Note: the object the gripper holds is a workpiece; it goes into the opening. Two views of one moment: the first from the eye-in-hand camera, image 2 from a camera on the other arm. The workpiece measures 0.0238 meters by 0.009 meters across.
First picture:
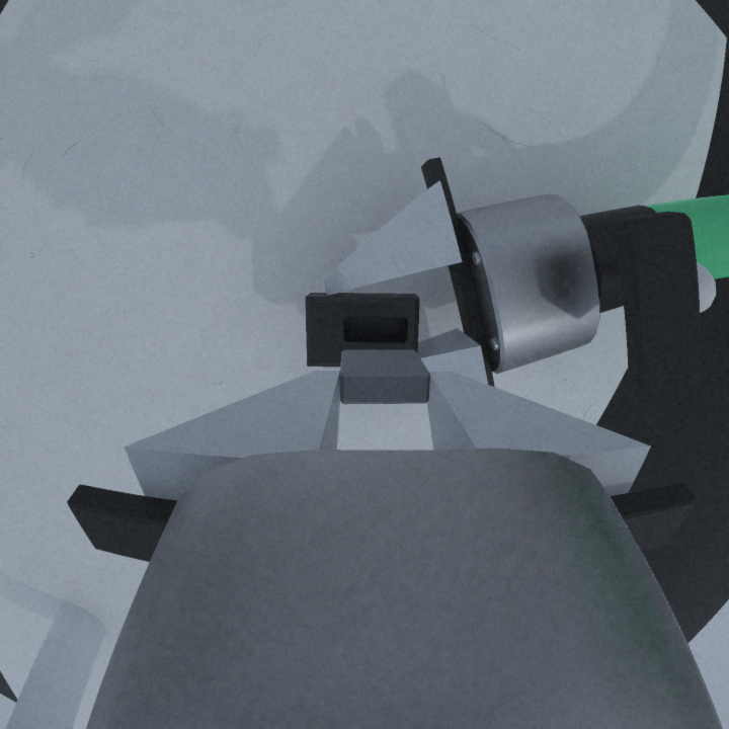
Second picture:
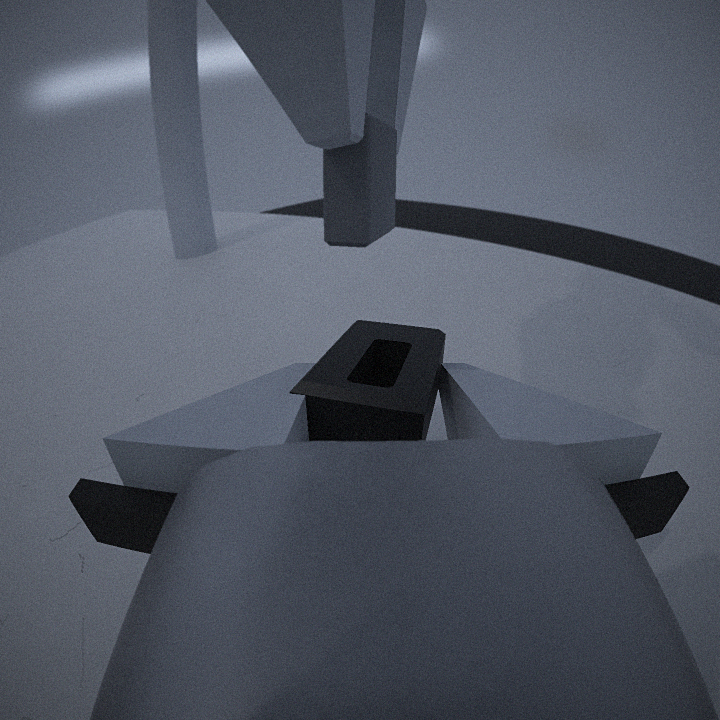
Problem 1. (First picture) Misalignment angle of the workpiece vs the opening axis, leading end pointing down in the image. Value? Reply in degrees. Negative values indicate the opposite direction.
0.3
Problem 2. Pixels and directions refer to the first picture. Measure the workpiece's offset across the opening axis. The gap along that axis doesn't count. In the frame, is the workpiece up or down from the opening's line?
It's down from the line in the frame.
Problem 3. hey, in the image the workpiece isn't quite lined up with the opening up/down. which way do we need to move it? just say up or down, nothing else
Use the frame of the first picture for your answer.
up
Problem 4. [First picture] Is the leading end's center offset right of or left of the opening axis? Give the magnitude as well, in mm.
Right, 0.4 mm
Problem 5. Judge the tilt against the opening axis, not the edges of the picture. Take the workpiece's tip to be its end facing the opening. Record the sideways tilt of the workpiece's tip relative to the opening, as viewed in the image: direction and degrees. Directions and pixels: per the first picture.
Left, 2.5°
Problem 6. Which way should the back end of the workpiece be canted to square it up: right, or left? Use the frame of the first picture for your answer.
It should be canted left.
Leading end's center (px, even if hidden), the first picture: (378, 362)
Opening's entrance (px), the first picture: (375, 329)
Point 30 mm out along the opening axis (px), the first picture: (377, 349)
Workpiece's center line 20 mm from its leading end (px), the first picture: (384, 383)
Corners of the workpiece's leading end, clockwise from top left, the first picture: (344, 352), (412, 352), (411, 373), (344, 373)
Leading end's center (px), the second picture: (363, 237)
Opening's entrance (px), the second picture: (382, 360)
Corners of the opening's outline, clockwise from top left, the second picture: (375, 338), (413, 343), (392, 388), (344, 381)
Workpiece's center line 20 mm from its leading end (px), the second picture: (364, 143)
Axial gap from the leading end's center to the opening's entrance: 28.0 mm
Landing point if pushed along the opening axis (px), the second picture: (361, 358)
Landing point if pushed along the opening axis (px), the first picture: (376, 342)
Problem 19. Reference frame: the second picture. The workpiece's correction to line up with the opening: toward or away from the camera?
Toward
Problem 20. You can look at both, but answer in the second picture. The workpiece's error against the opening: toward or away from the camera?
Away
